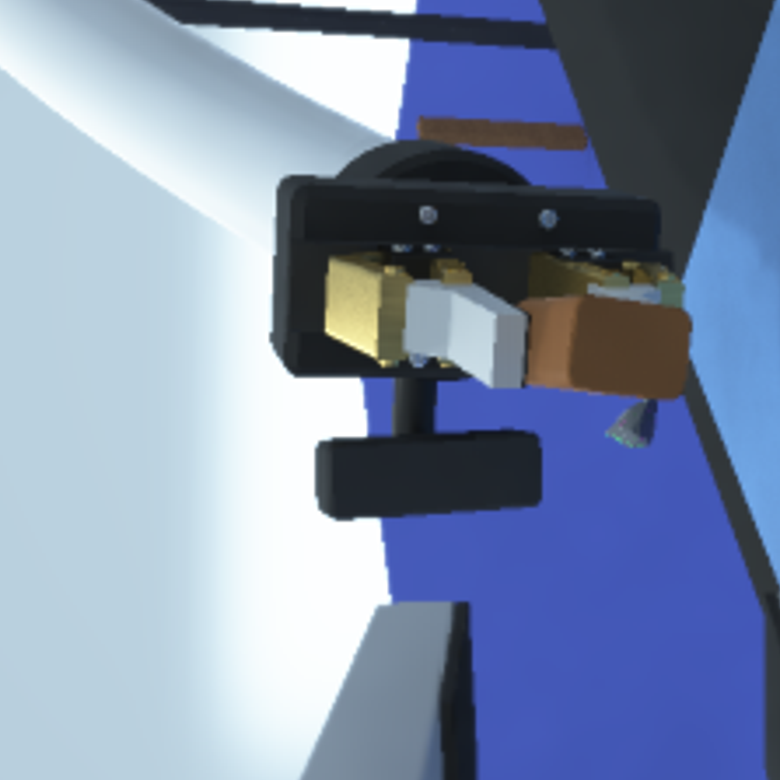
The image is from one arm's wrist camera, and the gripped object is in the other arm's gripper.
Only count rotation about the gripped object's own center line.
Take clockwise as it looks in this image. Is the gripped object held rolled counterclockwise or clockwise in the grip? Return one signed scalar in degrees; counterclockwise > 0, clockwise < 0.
-7
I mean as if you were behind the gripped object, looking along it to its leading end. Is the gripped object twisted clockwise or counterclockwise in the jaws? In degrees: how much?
Counterclockwise, 7 degrees
